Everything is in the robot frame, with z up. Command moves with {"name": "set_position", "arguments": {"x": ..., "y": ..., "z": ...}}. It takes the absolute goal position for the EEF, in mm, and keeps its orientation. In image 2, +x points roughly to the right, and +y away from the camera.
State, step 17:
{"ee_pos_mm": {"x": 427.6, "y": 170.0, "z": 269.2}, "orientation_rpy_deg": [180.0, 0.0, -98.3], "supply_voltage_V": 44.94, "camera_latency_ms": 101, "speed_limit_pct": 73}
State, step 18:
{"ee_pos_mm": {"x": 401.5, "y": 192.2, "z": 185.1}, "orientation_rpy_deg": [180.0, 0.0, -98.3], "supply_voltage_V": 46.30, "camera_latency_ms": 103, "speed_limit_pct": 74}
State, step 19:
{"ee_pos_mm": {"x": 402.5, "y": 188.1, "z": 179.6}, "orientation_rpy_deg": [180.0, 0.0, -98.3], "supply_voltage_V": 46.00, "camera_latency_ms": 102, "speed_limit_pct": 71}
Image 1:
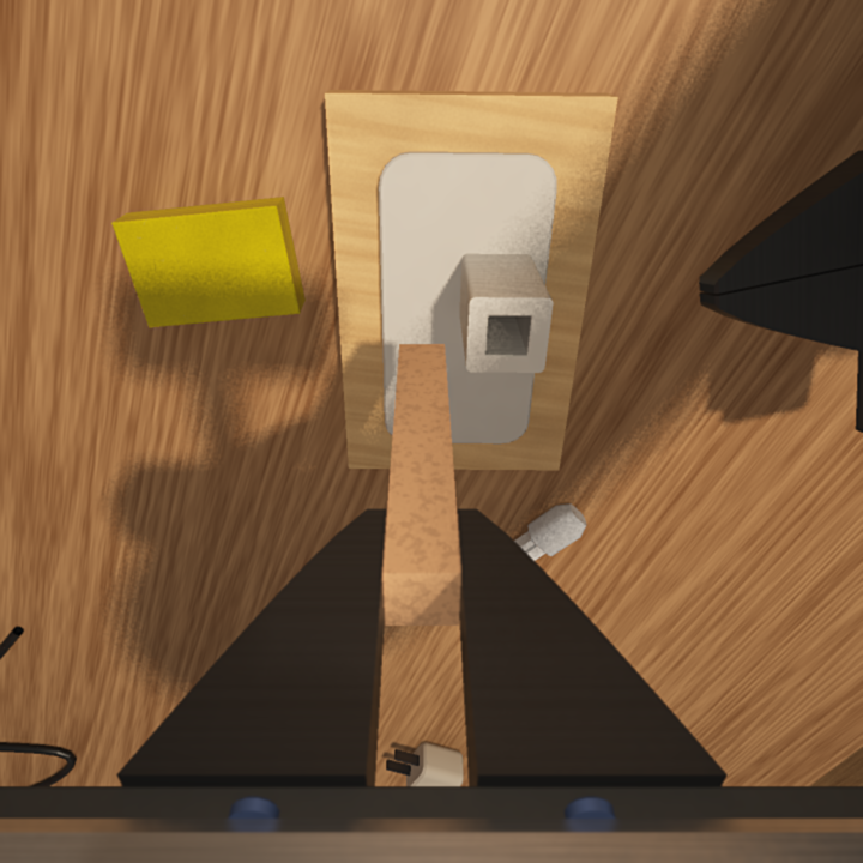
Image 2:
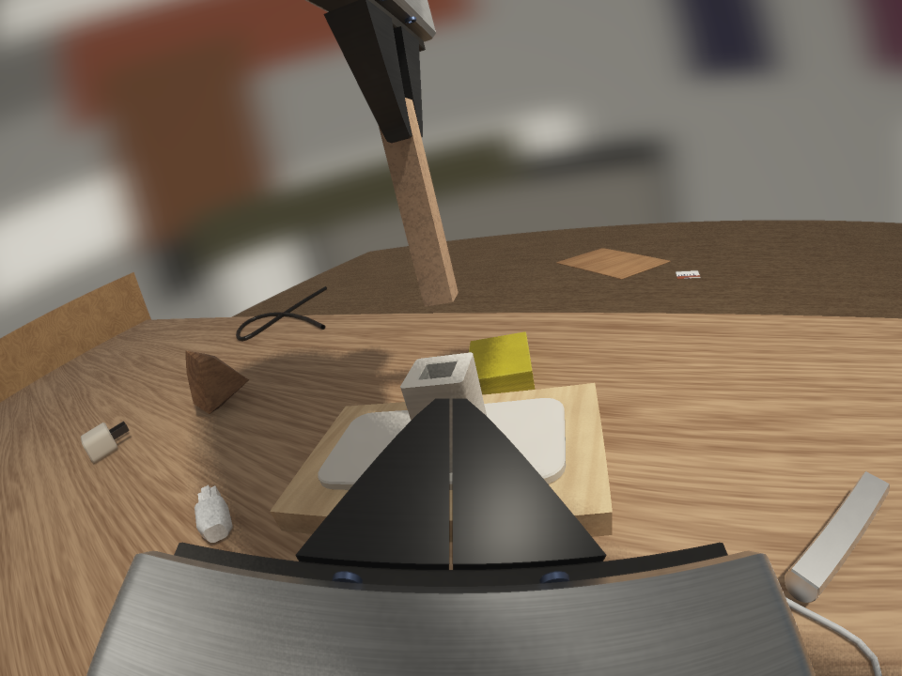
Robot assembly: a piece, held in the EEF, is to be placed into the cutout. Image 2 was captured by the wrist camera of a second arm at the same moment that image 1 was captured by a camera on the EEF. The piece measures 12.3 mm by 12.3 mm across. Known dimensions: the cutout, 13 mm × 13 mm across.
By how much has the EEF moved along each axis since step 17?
{"x": -25.1, "y": 18.1, "z": -89.6}
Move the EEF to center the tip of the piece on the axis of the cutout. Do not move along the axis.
{"name": "set_position", "arguments": {"x": 398.2, "y": 162.3, "z": 179.6}}
